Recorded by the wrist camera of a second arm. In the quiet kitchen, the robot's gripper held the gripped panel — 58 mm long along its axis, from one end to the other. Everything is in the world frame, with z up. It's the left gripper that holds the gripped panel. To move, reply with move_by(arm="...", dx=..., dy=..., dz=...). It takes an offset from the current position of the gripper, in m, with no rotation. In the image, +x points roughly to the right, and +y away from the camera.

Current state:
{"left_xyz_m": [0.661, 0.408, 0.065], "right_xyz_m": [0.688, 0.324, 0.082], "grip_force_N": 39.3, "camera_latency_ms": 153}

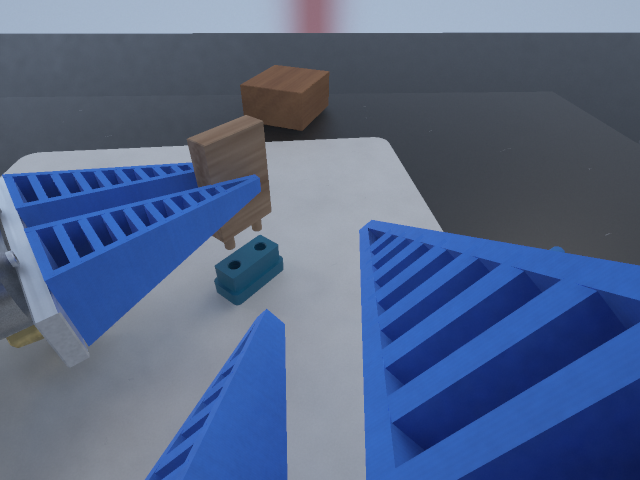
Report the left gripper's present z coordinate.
0.065 m
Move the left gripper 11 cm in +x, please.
move_by(arm="left", dx=0.110, dy=0.000, dz=0.000)
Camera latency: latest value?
153 ms
